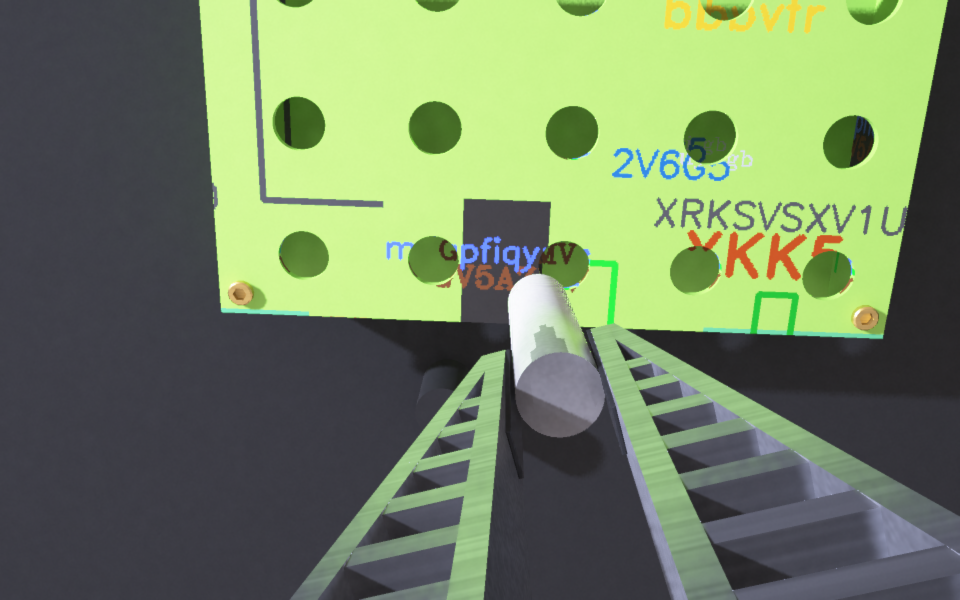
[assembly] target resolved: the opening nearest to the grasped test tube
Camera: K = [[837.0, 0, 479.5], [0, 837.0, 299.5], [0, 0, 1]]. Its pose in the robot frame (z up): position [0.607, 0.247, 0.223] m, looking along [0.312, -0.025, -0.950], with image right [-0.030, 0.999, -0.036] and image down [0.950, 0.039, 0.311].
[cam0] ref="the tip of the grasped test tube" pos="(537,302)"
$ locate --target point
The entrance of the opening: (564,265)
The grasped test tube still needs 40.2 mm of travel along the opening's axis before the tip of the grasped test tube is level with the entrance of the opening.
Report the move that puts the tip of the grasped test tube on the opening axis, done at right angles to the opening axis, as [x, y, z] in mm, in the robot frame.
[3.6, 7.7, 0.0]

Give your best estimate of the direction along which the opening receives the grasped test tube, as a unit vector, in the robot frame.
[0.00, 0.00, -1.00]

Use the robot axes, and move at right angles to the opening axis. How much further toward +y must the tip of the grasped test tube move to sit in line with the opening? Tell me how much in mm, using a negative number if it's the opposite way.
7.7

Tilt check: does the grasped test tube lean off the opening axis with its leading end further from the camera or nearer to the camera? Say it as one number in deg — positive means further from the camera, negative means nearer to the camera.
5

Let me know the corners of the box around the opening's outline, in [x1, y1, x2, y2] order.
[538, 241, 589, 290]

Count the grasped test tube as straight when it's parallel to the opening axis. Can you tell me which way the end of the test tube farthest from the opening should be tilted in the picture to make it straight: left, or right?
Left

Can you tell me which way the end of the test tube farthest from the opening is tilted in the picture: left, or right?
Right

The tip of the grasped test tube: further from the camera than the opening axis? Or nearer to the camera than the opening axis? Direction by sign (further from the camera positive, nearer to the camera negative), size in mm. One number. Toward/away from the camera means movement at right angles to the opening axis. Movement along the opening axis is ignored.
-5.1

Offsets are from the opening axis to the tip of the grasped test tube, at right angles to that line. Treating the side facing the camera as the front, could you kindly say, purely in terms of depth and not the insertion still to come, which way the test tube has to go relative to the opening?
Toward the back

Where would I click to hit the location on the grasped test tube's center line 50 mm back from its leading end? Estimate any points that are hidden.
(556,381)

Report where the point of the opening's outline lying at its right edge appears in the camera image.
(589,261)

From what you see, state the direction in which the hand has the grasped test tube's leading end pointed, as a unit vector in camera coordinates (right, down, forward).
[0.02, -0.21, 0.98]

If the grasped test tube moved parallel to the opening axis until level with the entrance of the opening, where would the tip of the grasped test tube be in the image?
(532,250)

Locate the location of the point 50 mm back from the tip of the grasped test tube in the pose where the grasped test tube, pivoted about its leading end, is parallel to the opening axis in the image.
(548,415)

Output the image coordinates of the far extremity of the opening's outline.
(567,289)
